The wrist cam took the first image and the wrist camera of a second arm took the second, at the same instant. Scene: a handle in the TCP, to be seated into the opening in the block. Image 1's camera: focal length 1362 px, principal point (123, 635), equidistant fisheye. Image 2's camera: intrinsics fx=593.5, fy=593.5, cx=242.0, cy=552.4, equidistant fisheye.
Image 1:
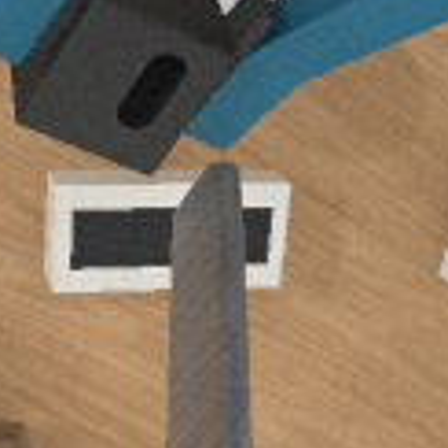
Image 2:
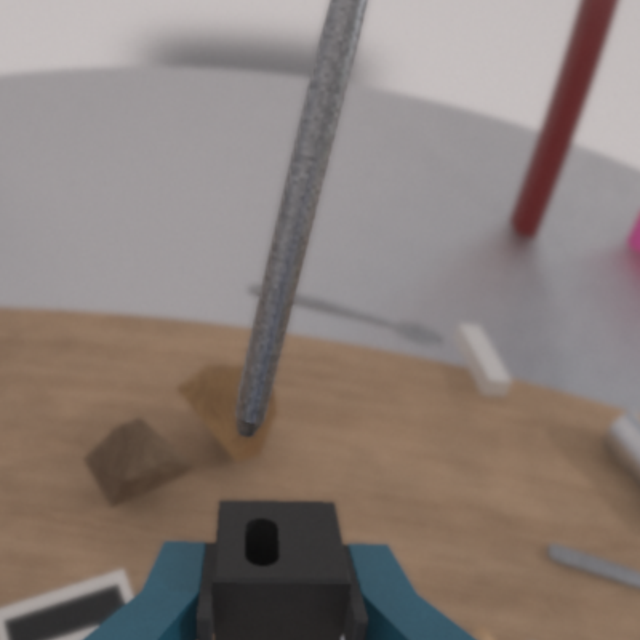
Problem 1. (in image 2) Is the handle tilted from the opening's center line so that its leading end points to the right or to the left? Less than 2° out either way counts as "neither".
Left
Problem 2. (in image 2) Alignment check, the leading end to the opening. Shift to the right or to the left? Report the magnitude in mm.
3.2 mm right
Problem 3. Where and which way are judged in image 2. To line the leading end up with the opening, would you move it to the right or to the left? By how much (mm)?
3.2 mm right
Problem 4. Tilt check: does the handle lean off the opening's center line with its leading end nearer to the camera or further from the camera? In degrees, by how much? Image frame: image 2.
0.7° further
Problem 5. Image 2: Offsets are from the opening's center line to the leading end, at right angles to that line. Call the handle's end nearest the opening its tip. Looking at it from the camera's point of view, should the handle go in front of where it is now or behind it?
behind
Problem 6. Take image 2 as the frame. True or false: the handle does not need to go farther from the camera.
False
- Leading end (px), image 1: (206, 183)
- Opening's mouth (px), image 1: (151, 91)
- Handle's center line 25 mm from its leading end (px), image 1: (206, 282)
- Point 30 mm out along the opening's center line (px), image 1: (178, 206)
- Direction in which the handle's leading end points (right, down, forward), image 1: [0.04, -0.76, 0.65]
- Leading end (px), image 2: (246, 425)
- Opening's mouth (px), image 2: (261, 541)
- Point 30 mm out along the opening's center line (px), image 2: (266, 398)
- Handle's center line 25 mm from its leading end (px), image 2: (279, 281)
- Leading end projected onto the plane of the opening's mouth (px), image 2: (244, 551)
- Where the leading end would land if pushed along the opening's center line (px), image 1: (179, 84)
